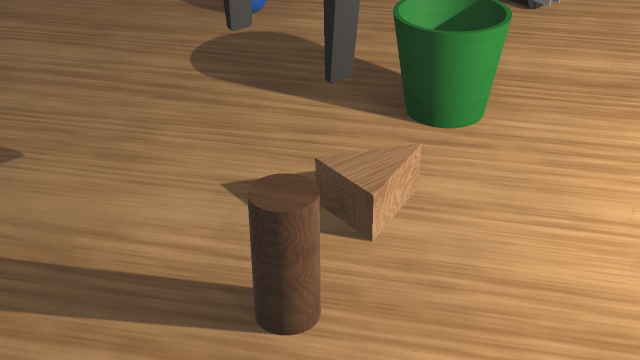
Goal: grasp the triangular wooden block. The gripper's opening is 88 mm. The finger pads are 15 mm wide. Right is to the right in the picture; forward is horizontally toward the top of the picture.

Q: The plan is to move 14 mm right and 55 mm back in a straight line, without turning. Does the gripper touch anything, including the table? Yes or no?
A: No
